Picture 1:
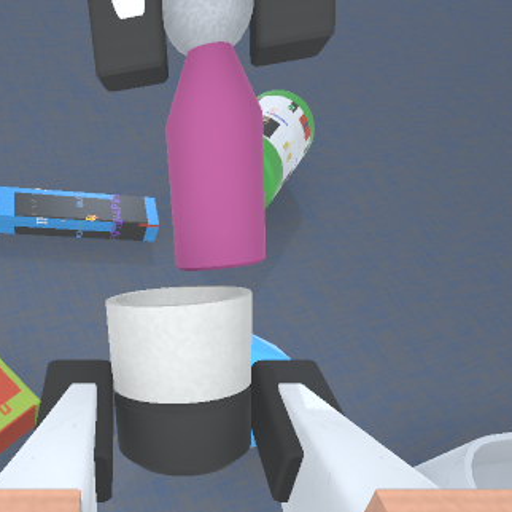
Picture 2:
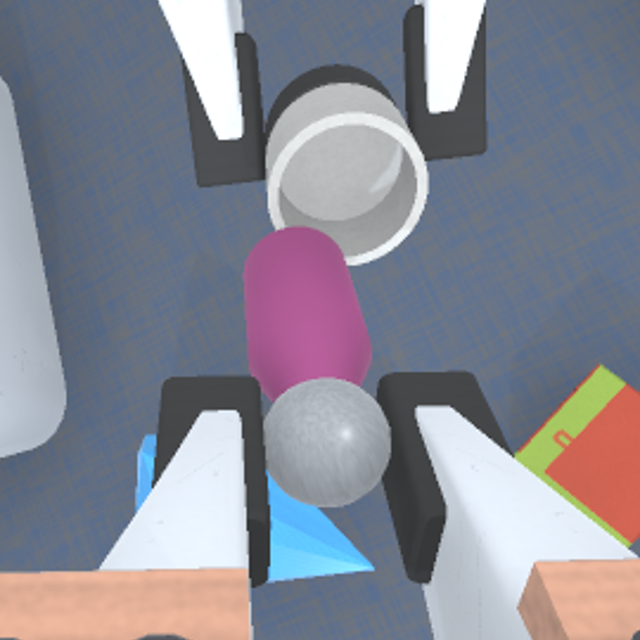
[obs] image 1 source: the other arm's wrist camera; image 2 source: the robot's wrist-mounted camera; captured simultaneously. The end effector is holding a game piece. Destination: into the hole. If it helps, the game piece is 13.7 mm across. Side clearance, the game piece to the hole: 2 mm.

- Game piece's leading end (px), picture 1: (220, 265)
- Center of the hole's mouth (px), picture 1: (177, 295)
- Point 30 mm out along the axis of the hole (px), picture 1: (166, 48)
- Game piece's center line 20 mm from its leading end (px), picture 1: (213, 122)
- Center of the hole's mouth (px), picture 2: (347, 194)
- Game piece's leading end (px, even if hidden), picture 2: (294, 273)
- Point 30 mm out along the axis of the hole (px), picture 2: (381, 321)
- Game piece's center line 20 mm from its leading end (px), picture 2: (310, 358)
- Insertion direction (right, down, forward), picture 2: [0.01, -0.63, 0.78]
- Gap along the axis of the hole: 3.0 mm
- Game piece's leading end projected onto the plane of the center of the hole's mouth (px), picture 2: (293, 262)
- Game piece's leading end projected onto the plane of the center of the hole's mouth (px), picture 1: (220, 284)
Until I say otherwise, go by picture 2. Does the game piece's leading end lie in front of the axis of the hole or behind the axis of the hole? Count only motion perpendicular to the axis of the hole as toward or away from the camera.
Behind
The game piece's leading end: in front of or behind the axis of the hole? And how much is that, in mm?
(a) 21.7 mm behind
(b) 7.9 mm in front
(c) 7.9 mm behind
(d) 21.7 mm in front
c
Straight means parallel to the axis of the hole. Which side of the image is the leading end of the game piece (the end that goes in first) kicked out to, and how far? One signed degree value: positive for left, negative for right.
2°
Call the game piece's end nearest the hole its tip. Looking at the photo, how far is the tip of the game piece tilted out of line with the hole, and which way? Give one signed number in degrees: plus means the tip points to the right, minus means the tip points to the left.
-2°
